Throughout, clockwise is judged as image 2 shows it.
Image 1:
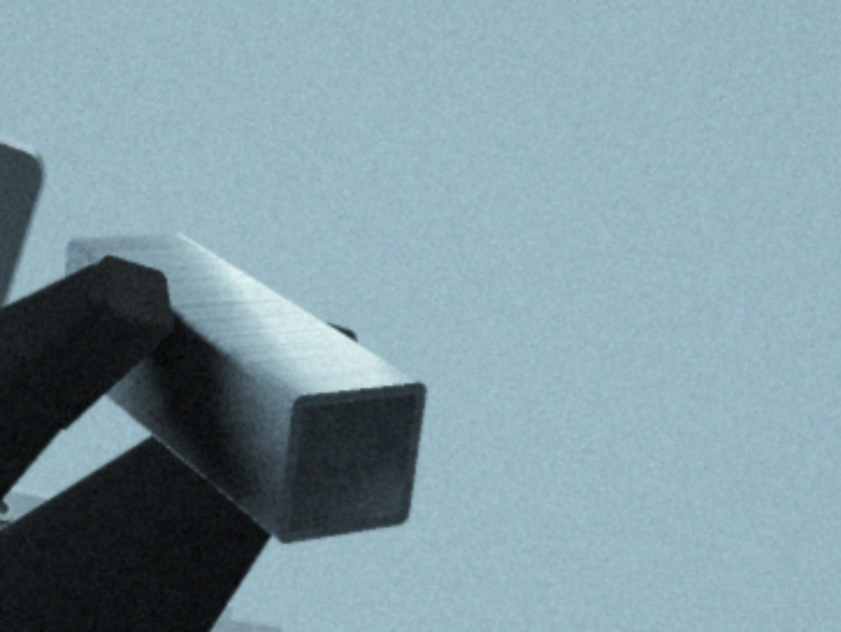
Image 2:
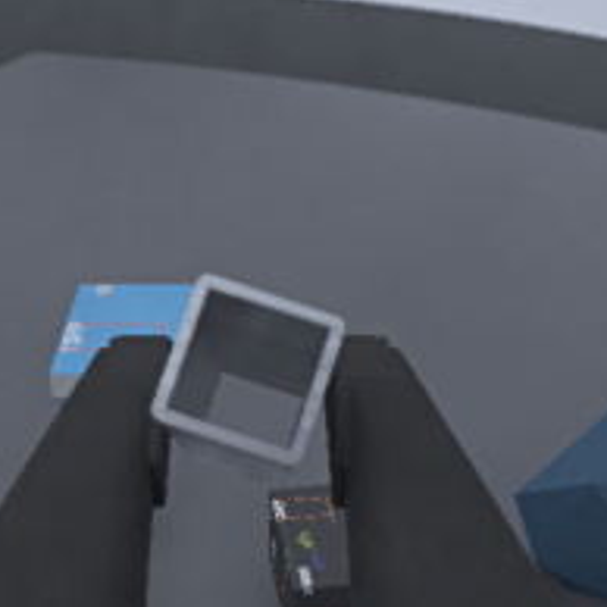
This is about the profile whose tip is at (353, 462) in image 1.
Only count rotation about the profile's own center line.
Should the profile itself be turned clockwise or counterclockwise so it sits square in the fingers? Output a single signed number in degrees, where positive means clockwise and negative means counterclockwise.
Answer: -19
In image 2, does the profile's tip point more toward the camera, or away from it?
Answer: Away
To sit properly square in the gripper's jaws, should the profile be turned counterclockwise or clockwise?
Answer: Counterclockwise
